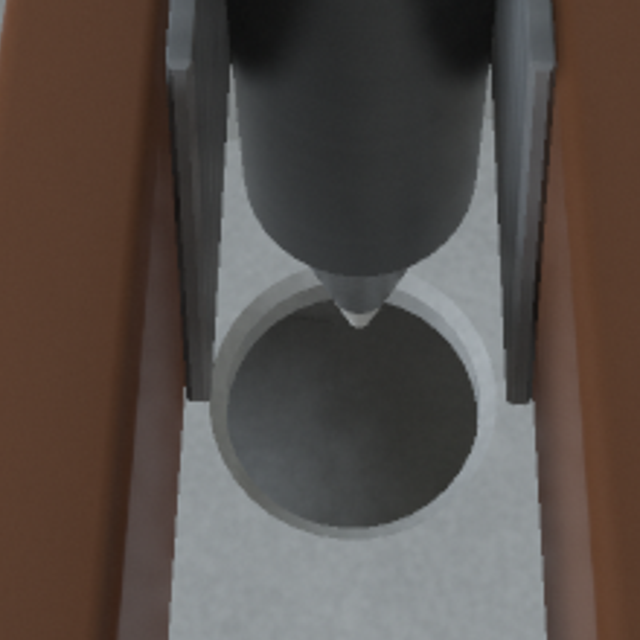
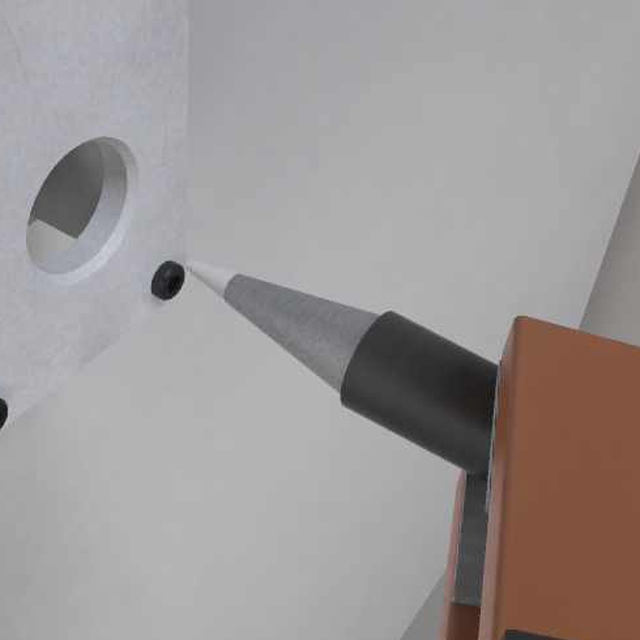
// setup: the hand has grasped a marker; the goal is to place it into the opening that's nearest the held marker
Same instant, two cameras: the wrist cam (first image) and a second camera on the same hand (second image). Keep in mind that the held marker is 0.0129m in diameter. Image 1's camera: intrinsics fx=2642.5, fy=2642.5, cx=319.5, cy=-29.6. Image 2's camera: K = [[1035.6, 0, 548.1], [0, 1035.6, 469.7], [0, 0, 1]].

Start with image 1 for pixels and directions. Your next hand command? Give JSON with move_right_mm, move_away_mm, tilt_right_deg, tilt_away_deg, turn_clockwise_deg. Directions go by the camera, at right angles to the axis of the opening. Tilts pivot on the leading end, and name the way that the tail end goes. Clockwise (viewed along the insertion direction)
{"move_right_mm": -0.3, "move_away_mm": -0.8, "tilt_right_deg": 0, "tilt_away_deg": 0, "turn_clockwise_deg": 0}
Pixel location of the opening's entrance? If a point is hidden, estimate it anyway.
[352, 397]
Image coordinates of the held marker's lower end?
[359, 318]
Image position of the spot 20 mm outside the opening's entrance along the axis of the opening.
[354, 300]
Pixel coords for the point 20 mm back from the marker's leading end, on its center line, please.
[359, 203]
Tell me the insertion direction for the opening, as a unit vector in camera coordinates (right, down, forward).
[0.01, 0.44, 0.90]
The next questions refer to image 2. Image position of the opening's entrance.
[86, 213]
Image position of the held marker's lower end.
[188, 264]
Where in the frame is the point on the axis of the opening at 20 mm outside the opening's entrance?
[224, 286]
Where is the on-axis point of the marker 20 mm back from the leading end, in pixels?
[329, 338]
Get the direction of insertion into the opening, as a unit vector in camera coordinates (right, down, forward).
[-0.88, -0.47, 0.09]
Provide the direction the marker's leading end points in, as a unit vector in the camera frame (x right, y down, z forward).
[-0.88, -0.46, 0.10]
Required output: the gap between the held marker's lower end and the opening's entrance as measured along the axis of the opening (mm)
14.3
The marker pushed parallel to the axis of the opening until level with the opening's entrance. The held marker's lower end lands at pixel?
[90, 213]
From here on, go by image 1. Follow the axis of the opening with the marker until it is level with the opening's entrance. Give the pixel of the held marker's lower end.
[357, 386]
